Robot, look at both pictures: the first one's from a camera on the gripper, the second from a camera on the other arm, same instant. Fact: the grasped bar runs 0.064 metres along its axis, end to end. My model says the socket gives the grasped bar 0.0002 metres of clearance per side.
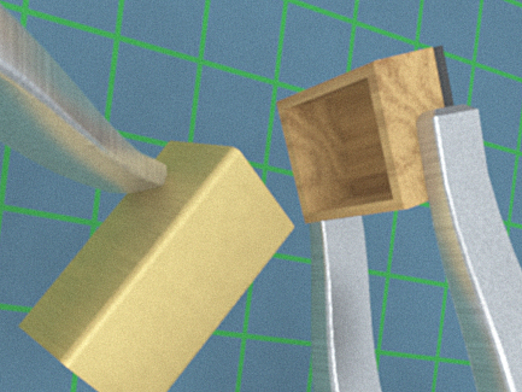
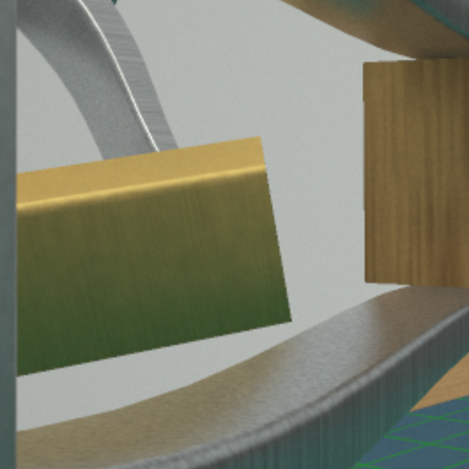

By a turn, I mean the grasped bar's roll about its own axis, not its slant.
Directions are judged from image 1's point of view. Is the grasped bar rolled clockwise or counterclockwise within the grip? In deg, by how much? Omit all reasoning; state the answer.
clockwise, 24.4°

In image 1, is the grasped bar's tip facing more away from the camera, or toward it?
away

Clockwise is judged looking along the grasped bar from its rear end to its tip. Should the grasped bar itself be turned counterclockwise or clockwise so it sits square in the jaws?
counterclockwise
